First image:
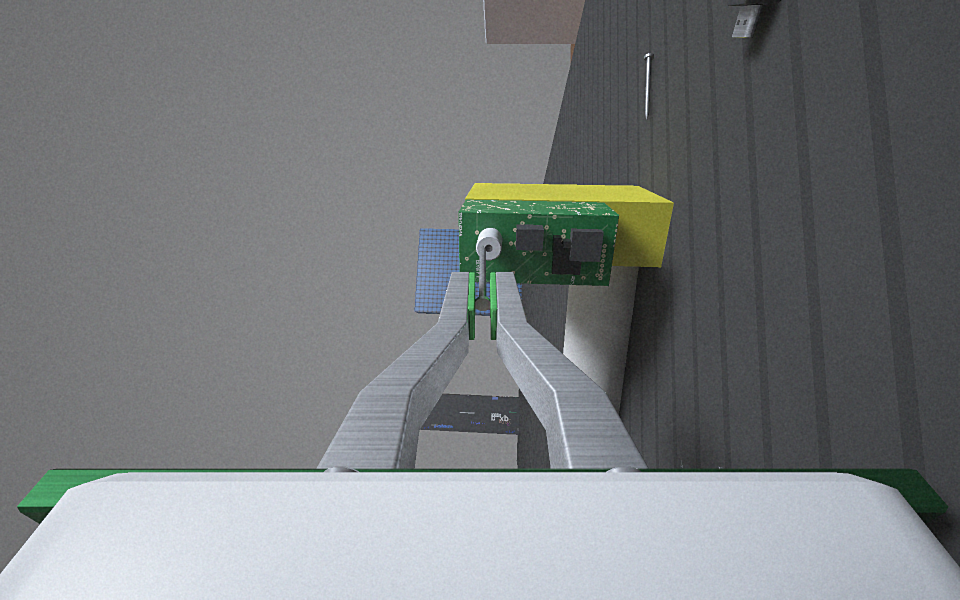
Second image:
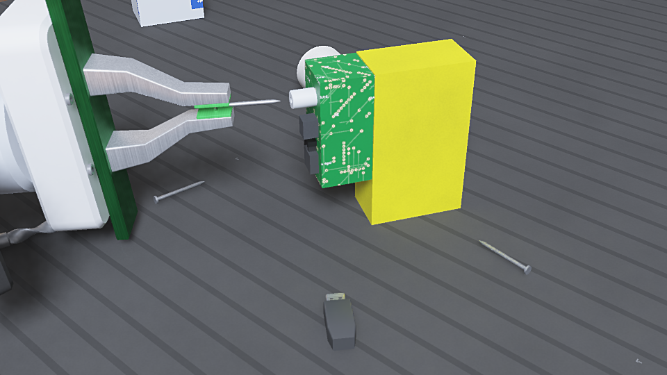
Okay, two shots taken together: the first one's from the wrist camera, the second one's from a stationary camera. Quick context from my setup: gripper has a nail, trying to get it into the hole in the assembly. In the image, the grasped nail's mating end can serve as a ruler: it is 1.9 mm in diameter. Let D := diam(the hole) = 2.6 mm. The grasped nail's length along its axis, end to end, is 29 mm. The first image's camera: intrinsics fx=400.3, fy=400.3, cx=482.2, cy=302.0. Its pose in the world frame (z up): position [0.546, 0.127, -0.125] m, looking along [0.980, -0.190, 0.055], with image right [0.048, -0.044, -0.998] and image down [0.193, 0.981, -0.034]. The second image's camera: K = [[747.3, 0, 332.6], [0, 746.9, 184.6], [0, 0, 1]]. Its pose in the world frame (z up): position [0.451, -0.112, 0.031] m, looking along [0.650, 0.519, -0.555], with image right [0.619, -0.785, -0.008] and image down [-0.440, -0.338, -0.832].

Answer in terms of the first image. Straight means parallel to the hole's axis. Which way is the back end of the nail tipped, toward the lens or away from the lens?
Away from the lens

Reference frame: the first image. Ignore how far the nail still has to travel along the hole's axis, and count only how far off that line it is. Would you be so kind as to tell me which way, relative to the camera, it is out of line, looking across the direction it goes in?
Toward the camera

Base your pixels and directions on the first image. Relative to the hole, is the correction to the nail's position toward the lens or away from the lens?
Away from the lens

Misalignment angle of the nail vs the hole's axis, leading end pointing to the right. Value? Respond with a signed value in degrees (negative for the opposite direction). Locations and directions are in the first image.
-7

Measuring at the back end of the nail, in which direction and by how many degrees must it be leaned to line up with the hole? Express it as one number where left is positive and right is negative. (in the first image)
+7°

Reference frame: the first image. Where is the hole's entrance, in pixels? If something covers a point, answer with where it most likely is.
(488, 248)

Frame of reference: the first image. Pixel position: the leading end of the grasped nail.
(482, 245)

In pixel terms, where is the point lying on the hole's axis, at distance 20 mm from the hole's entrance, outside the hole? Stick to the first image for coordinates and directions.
(485, 268)

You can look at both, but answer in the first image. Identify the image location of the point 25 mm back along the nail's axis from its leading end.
(482, 295)

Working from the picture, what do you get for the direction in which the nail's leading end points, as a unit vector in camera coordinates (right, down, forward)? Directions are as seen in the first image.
[0.00, -0.64, 0.77]

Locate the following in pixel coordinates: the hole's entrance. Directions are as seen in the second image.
(290, 100)

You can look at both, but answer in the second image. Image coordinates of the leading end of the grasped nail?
(280, 100)

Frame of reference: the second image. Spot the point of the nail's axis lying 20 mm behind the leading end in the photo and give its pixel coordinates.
(234, 104)

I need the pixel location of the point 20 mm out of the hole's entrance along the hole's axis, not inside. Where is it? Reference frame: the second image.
(246, 106)

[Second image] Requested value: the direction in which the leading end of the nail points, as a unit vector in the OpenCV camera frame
[1.00, -0.07, -0.02]

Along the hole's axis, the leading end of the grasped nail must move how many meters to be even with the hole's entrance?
0.005 m

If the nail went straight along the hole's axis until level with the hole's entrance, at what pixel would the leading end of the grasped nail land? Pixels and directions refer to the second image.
(292, 99)

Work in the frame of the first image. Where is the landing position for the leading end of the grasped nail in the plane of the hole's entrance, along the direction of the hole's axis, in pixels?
(483, 240)

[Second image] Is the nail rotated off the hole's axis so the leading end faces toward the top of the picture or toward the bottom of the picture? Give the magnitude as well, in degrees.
Down, 4°

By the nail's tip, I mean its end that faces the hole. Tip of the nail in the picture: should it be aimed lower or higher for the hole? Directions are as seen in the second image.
higher

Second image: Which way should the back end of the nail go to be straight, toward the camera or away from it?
Toward the camera, by 16°.

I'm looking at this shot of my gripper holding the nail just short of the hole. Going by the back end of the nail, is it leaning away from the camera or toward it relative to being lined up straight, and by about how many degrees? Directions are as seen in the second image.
Away from the camera, 16°
